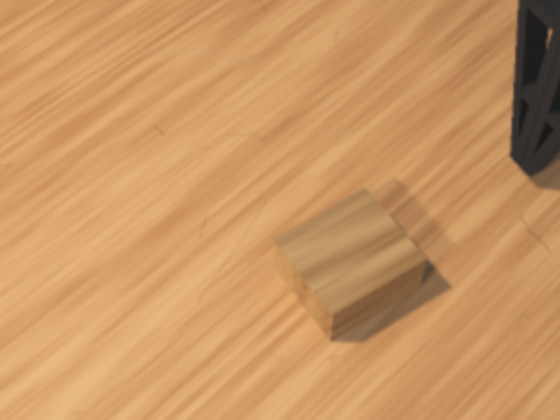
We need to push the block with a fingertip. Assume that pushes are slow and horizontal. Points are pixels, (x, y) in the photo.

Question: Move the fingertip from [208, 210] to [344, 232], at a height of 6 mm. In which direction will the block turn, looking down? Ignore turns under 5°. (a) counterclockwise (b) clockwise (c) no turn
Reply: b
